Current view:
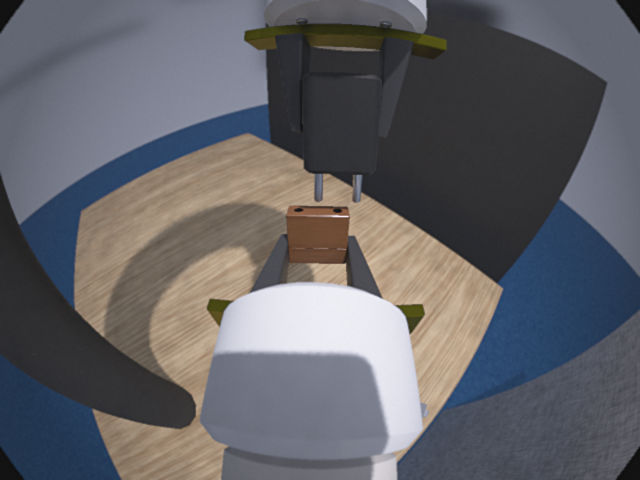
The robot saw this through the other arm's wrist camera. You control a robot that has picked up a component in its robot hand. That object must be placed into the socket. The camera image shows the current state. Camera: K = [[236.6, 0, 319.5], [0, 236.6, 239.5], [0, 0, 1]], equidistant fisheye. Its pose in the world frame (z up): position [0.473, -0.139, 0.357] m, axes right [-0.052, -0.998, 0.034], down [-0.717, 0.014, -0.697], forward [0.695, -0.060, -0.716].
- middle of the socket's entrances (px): (318, 210)
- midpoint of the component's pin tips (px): (337, 201)
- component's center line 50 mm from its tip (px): (340, 99)
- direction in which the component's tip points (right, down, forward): [-0.01, 0.84, 0.54]
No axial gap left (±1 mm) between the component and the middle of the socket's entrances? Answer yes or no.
no
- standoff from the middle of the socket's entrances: 2.8 mm
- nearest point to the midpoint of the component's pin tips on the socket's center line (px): (318, 205)
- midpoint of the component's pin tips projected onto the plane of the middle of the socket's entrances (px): (337, 206)
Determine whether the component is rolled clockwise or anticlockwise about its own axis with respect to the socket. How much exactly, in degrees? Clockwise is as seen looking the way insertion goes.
0 deg
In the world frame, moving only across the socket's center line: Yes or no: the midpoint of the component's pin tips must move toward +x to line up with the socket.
no
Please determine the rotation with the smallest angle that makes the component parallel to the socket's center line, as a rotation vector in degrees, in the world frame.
[0, 0, 0]
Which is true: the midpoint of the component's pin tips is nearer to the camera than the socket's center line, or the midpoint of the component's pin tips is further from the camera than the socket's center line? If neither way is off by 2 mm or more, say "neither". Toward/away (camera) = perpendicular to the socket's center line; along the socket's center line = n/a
further
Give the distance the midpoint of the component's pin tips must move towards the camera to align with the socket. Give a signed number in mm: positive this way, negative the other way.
5.8
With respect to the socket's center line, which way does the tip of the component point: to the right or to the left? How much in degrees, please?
0 deg
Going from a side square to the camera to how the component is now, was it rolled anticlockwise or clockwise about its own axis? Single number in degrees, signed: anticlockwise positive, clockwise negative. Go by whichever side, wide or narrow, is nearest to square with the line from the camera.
4
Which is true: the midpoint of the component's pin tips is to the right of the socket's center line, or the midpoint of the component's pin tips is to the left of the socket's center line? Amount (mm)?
right, 9.3 mm
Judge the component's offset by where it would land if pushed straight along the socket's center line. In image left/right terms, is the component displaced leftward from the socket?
No
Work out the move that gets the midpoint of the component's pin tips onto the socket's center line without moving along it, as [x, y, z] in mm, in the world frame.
[-4.7, 9.9, 1.0]
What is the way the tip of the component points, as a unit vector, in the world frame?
[-0.22, -0.01, -0.98]
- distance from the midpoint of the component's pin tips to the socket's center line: 11.0 mm
